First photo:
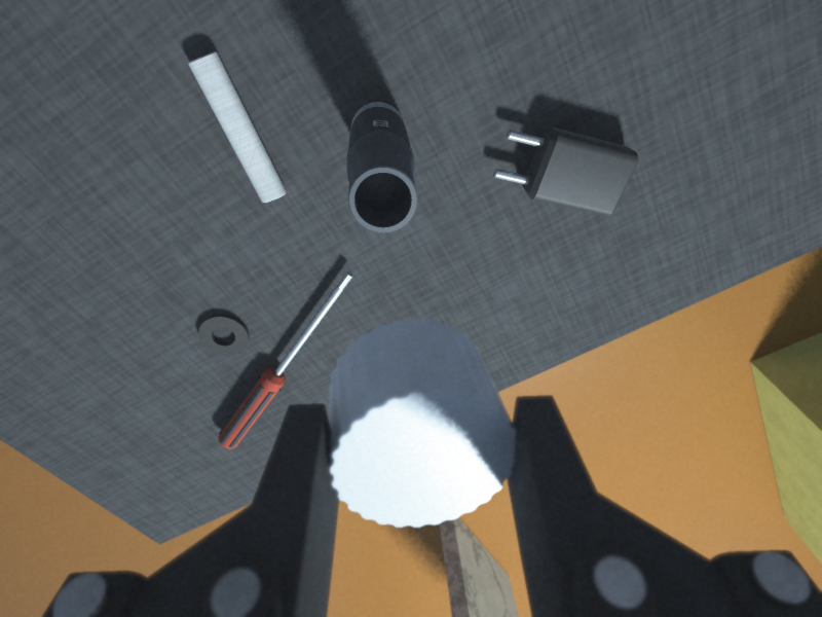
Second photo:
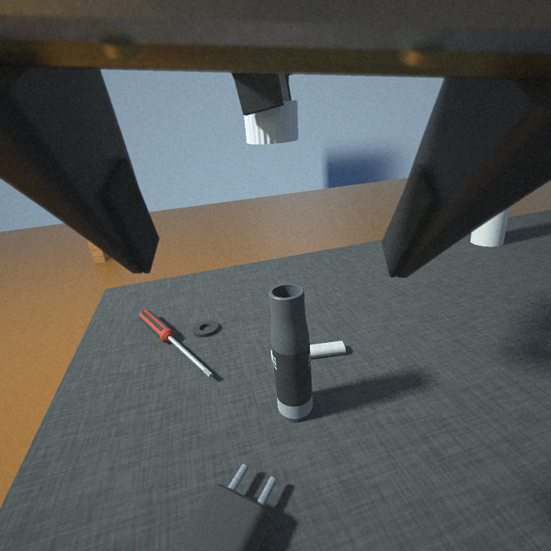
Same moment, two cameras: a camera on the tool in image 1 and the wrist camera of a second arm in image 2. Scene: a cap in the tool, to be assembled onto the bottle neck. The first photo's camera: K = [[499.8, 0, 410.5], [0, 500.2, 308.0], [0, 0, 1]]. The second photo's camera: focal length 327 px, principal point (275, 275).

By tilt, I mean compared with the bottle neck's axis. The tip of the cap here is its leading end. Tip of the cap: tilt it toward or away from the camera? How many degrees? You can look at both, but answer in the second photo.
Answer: Toward, 4.7°

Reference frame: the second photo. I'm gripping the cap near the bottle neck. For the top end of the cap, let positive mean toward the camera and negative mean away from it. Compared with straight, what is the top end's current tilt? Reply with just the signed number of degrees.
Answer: 4.7

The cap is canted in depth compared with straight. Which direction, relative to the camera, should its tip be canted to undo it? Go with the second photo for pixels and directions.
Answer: Toward the camera

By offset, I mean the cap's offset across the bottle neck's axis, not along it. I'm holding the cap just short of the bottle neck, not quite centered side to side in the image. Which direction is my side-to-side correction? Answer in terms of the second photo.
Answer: Rightward.

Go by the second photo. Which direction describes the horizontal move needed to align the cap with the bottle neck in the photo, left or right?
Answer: Right

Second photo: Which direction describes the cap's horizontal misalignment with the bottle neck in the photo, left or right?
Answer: Left

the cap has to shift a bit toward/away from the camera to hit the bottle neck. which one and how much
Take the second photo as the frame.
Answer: away, 2.0 mm

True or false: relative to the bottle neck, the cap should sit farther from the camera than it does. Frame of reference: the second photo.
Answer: True

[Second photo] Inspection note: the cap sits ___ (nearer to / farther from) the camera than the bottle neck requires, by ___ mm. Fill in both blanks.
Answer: Nearer to, 2.0 mm
